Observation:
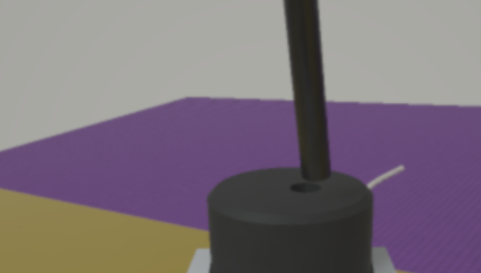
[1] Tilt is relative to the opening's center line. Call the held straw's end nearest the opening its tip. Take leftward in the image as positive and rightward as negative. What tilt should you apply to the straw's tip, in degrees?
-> 5°
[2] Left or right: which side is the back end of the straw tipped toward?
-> Left
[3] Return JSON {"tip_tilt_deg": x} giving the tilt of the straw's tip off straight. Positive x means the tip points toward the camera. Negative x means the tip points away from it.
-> {"tip_tilt_deg": -14}
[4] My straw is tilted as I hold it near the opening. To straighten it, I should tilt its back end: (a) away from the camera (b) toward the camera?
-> a
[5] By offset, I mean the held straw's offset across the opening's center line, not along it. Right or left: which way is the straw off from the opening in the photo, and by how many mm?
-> Right, 2 mm
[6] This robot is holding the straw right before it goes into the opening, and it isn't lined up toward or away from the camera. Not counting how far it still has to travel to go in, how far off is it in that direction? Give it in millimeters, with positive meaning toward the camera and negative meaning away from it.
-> +11 mm
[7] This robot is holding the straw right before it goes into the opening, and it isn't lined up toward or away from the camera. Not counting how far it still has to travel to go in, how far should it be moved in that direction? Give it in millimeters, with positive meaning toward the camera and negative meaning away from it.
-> -11 mm
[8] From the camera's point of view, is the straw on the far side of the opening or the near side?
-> The near side
